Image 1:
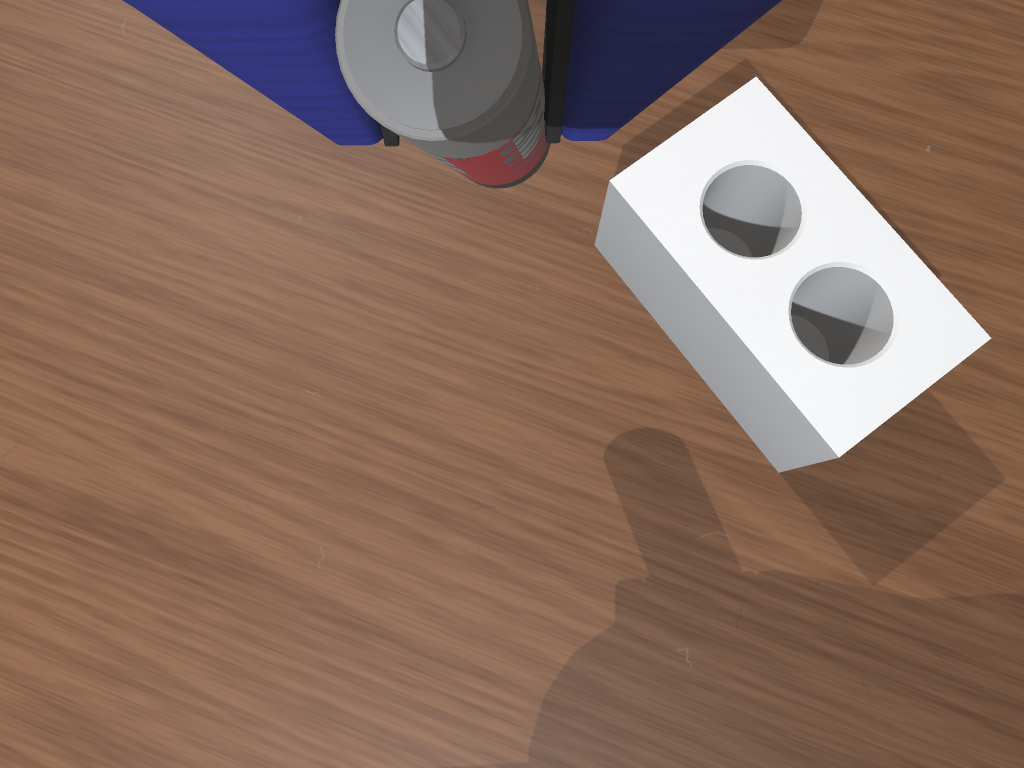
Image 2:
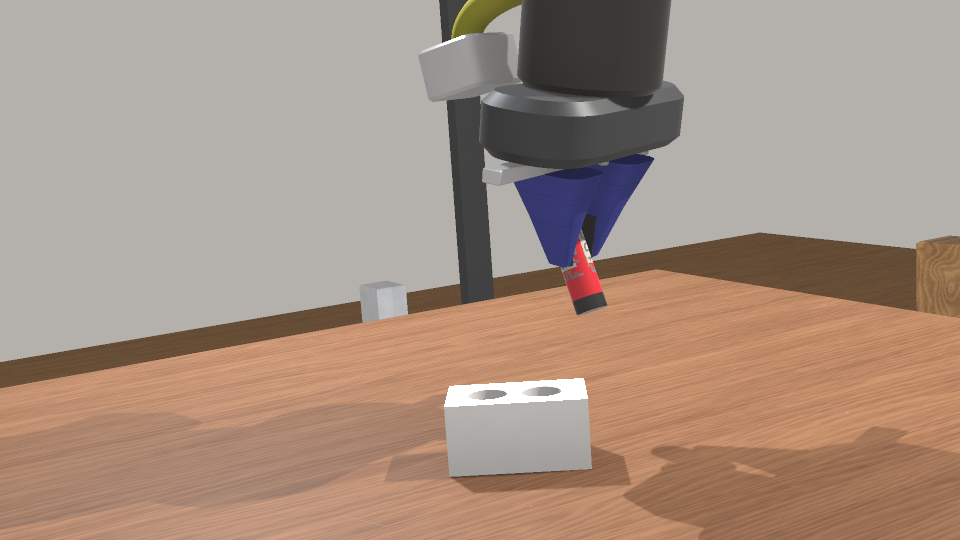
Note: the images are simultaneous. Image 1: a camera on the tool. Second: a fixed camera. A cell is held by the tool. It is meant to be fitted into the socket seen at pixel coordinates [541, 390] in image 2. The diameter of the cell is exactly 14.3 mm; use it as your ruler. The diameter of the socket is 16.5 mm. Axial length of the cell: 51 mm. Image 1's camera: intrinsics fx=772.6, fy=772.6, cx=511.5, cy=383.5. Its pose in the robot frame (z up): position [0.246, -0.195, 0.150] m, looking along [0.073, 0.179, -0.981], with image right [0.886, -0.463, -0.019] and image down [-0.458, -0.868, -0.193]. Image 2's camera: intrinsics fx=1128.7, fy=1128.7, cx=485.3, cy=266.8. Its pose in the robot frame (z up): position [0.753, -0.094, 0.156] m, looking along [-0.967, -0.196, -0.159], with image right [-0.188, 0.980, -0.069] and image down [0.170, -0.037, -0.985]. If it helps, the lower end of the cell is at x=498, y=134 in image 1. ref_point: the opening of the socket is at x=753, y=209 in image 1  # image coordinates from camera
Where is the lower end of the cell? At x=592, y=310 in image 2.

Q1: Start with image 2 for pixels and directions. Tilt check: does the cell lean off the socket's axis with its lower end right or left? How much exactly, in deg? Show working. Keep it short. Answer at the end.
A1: Lower end at x=592, y=310
20 mm back along its center line: x=577, y=268
If it were straight, that would be at x=589, y=266
The difference has a component of 12.0 px left
At about 2.28 px/mm, that's 12.0 / 2.28 = 5.3 mm
Its top leans asin(5.3 / 20) = 15° that way, so its lower end points right
Answer: right, 15°
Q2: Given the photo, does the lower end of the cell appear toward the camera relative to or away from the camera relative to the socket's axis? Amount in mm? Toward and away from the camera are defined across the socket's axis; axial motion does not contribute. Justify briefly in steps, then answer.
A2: Image 2: lower end at x=592, y=310, socket at x=541, y=390
Image 1: lower end at x=498, y=134, socket at x=753, y=209
Let g be the gap along the axis, d the offset away from image 2's camera, and s the offset to the right in image 2
s ≈ 23.6 mm
In image 2 it looks 33.5 mm out along the axis: 0.96 g + 0.27 d - 0.01 s = 33.5
In image 1 it looks -9.1 mm out along the axis: 0.47 g - 0.83 d + 0.29 s = -9.1
Solving: g = 25.7 mm, d = 33.7 mm
Answer: away, 33.7 mm
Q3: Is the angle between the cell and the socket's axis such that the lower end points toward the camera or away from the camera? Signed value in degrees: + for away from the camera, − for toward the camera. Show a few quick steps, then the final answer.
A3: If it were straight, the cell would be seen about 78° from end-on
It's seen about 93° from end-on
Its top leans 93 - 78 = 15° away from the camera, so its lower end points toward the camera
Answer: -15
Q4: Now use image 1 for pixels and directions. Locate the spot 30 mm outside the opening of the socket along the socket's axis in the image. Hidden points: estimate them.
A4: x=820, y=111
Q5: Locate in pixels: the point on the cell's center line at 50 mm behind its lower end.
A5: x=432, y=35
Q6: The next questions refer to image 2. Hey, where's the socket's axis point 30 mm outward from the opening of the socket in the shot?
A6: x=537, y=320
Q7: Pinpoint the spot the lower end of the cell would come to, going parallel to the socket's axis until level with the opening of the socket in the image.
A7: x=595, y=367
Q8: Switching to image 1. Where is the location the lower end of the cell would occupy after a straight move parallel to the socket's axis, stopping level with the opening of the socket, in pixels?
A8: x=504, y=212
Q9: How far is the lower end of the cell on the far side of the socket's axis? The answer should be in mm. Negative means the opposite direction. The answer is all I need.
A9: -12.8
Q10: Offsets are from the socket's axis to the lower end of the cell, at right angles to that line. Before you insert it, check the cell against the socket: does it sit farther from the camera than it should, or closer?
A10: Closer
